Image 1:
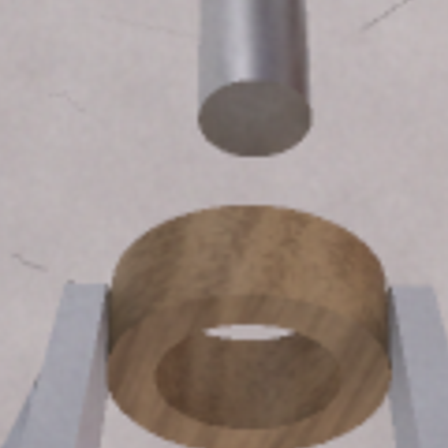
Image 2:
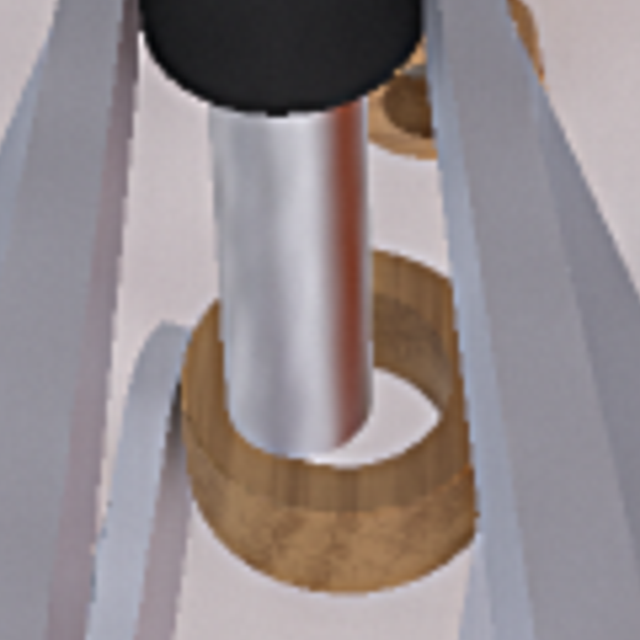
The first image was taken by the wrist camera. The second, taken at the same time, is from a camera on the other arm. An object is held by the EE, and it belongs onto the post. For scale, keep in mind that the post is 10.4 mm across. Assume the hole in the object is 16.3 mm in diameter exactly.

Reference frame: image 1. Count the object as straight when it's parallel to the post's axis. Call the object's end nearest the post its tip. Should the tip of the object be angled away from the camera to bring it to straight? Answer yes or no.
yes
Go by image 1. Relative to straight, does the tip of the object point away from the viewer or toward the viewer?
toward
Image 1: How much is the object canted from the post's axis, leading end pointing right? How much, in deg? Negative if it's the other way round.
+1
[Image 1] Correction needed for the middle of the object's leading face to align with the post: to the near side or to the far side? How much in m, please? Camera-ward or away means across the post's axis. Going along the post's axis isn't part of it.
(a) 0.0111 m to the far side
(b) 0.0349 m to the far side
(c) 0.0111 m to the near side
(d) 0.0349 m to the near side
c
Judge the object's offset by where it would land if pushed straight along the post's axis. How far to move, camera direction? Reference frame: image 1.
11.1 mm toward the camera.
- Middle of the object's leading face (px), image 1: (249, 288)
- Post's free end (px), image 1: (255, 119)
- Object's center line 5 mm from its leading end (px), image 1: (248, 334)
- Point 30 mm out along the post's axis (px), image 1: (260, 395)
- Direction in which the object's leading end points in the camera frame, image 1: [0.00, -0.72, 0.69]
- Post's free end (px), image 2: (299, 397)
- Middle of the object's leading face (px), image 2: (344, 373)
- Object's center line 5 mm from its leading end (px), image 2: (344, 414)
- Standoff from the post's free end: 0.0106 m
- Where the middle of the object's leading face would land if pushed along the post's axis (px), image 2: (341, 279)
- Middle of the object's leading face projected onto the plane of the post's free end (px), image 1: (247, 199)
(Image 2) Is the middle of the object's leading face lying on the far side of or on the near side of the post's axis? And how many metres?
Far side, 0.0106 m
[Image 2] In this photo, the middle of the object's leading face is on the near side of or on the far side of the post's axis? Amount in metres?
Far side, 0.0106 m
